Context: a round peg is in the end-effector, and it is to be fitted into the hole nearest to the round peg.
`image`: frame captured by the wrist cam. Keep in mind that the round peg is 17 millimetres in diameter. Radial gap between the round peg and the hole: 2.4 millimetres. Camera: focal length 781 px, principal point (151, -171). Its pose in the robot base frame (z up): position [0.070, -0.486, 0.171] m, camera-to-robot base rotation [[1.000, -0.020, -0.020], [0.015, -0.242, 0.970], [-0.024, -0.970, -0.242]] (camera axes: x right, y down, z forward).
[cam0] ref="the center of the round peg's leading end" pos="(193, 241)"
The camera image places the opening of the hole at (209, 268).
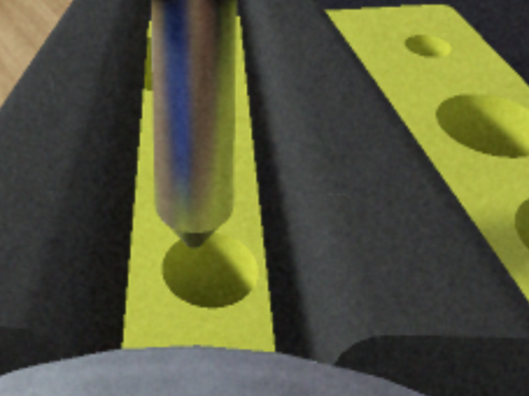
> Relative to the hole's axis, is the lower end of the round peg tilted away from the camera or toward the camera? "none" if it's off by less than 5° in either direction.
none
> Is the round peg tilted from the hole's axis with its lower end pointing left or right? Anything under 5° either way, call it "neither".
neither
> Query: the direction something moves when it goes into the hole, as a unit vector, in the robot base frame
[0.00, 0.00, -1.00]
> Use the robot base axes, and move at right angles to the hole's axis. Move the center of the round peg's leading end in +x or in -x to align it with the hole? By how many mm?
+x, 3.7 mm
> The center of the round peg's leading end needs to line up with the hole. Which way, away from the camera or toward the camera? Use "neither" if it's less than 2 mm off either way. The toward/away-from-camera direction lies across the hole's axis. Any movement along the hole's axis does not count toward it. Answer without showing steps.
Away
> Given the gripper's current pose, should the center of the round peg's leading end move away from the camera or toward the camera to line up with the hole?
Away
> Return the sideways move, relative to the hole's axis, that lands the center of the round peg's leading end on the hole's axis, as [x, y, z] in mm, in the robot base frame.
[3.7, 5.6, 0.0]
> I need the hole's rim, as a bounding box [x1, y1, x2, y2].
[161, 232, 257, 308]
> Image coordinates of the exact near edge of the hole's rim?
(210, 308)
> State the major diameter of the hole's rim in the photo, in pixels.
96 px
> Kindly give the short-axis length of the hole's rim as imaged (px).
75 px
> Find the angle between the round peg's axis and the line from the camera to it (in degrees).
46.8°
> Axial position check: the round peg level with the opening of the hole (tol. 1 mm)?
No
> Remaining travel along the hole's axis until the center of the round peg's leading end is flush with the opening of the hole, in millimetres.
12.2 mm
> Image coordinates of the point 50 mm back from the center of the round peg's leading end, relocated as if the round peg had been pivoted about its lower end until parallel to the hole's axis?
(191, 33)
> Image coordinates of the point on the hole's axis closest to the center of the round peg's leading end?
(209, 222)
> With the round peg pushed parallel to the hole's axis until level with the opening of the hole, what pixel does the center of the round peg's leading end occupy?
(194, 288)
